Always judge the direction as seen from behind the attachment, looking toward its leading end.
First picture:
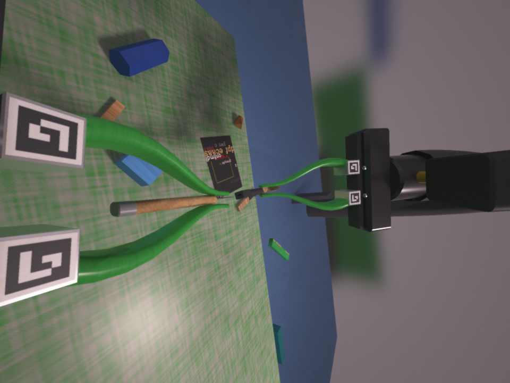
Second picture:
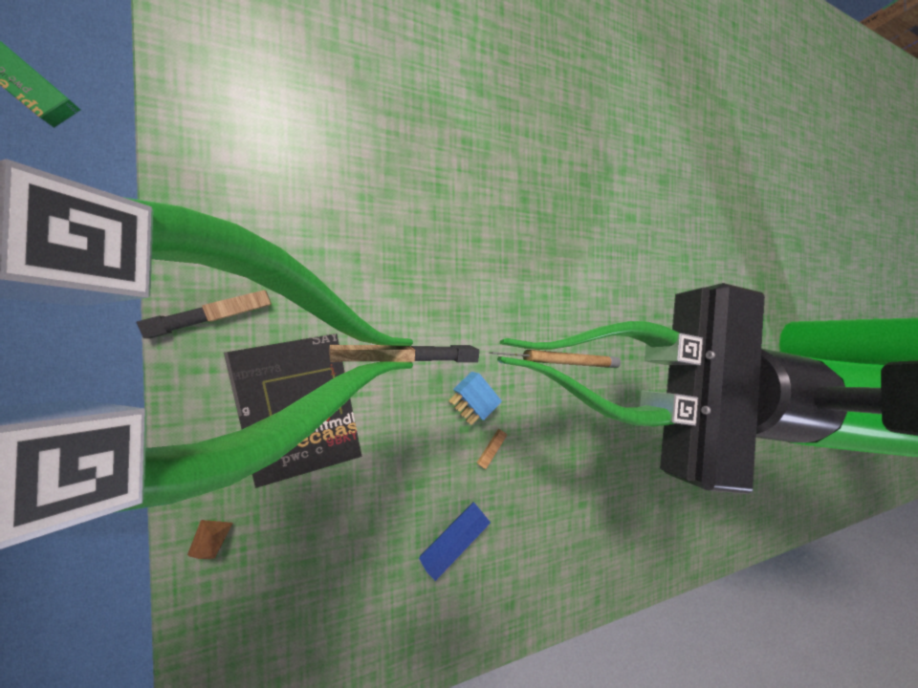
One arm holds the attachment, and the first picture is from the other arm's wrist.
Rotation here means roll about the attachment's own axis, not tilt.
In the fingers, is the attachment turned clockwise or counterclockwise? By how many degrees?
13° clockwise
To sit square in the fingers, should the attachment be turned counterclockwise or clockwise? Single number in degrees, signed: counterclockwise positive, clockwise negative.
13
